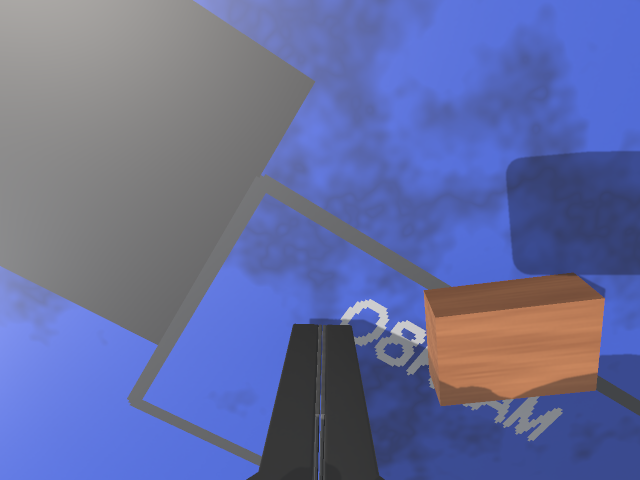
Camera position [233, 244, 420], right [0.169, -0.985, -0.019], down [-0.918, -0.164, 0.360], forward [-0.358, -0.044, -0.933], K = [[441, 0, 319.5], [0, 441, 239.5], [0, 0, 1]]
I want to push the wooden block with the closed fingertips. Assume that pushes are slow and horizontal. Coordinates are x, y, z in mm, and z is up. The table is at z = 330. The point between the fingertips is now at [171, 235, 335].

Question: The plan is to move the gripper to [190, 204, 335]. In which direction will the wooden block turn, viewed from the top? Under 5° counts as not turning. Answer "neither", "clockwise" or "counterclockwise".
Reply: clockwise

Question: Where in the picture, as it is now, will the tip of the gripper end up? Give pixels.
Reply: [477, 311]

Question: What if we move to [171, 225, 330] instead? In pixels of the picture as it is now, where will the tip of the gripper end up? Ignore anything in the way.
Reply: [361, 355]

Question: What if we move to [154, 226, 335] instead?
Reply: [347, 423]
